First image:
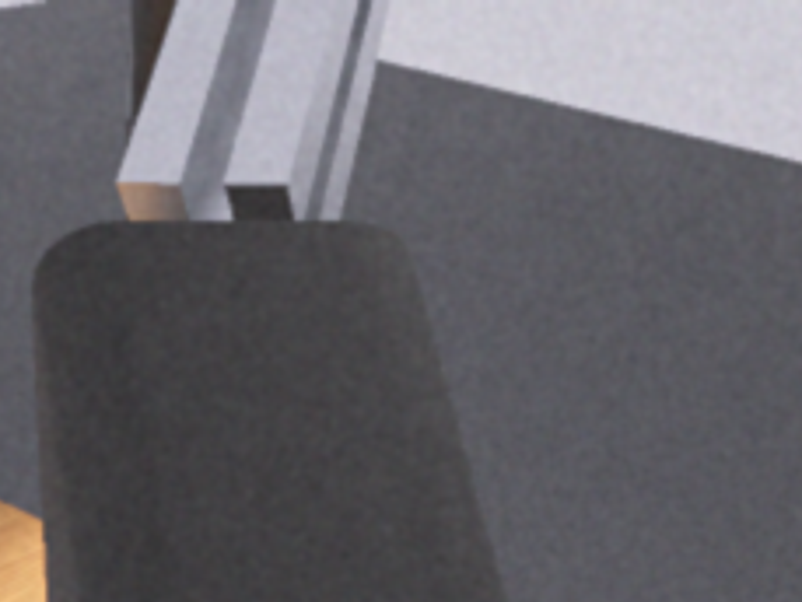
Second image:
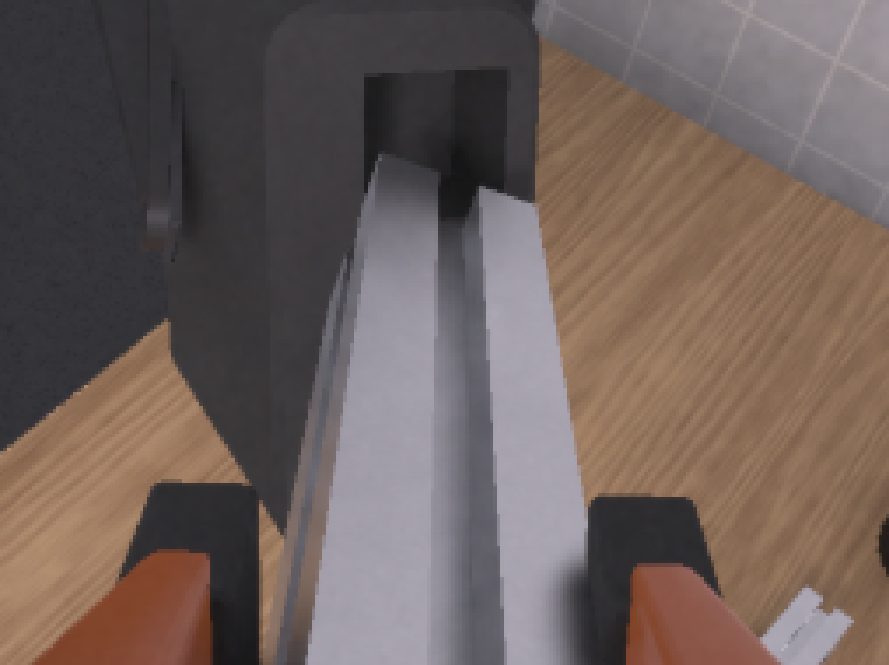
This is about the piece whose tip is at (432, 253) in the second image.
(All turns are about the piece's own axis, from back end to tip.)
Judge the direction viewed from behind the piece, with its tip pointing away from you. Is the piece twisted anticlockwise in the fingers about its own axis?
No

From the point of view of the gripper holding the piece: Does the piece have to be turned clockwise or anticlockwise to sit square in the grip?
Anticlockwise

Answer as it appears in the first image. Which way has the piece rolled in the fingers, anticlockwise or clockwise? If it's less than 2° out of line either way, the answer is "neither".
Anticlockwise

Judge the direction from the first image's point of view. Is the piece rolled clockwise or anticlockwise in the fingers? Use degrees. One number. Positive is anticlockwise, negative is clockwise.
17
